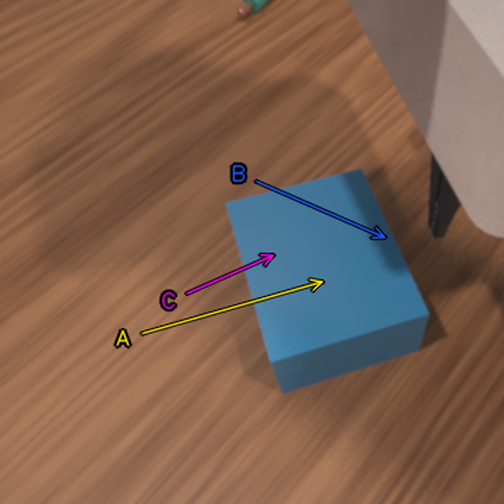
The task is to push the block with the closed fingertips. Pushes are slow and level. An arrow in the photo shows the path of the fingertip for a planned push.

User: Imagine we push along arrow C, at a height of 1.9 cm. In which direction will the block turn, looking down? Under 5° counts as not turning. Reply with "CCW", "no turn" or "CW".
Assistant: CW

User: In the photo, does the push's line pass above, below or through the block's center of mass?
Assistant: Above it

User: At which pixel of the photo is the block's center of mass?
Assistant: (322, 277)

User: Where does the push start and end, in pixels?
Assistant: From (186, 293) to (272, 255)
